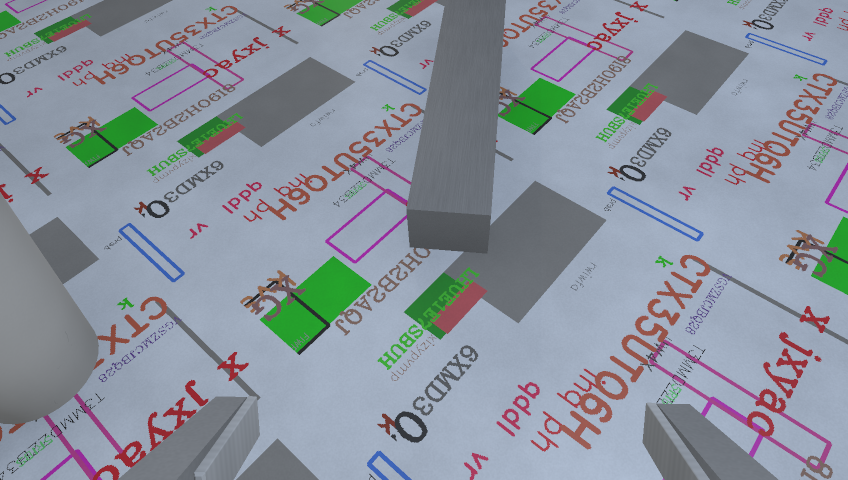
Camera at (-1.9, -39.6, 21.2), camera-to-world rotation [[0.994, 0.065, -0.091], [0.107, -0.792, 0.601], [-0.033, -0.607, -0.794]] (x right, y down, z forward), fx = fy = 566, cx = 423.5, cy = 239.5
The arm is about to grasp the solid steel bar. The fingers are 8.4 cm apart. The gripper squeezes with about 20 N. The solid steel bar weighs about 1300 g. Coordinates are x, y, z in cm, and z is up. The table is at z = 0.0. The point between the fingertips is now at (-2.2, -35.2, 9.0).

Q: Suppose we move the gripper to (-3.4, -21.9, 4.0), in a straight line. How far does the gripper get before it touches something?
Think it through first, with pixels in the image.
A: Path of the gripper's tip: (448, 418) to (445, 154)
Height above the table: 9.0 cm to 4.0 cm
Nothing is in the way.
Answer: All the way
